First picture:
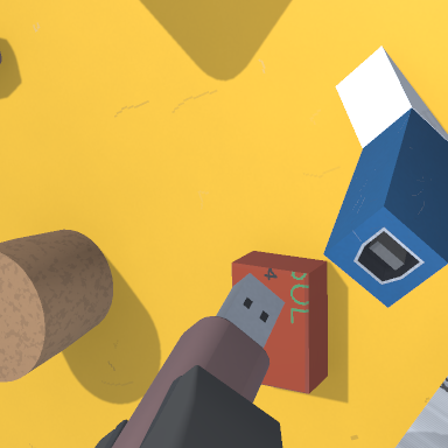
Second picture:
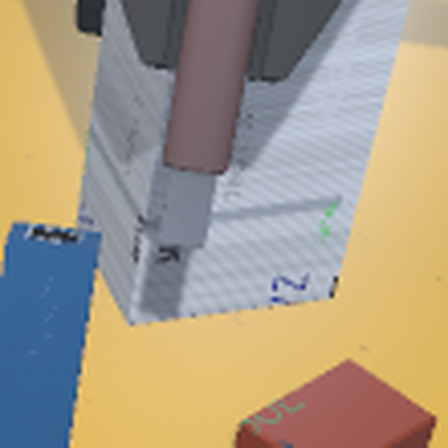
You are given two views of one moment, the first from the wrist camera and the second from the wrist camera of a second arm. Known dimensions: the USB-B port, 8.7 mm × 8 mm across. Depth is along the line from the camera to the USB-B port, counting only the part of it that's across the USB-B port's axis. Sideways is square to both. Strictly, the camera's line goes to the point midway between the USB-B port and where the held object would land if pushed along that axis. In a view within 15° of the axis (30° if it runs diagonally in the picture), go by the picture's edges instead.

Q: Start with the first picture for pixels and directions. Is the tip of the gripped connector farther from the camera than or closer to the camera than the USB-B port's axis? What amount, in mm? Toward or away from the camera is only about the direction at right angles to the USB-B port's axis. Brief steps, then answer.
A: The first picture: tip at (254, 297), USB-B port at (385, 258)
The second picture: tip at (181, 241), USB-B port at (54, 235)
Let g be the gap along the axis, d the offset away from the first picture's camera, and s the offset to the right in the first picture
s ≈ -18.8 mm
In the first picture it looks 10.9 mm out along the axis: 0.64 g + 0.76 d + 0.08 s = 10.9
In the second picture it looks 1.6 mm out along the axis: 0.98 g + 0.08 d + 0.18 s = 1.6
Solving: g = 4.0 mm, d = 12.9 mm
=> 12.9 mm farther
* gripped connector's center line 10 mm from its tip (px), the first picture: (231, 340)
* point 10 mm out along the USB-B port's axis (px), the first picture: (375, 299)
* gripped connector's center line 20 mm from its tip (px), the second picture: (204, 111)
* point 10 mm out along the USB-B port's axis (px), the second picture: (63, 173)
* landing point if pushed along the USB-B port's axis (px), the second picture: (177, 265)
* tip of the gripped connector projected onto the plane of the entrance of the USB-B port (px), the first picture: (261, 282)
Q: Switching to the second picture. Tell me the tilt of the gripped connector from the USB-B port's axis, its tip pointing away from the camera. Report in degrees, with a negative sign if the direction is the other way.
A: +2
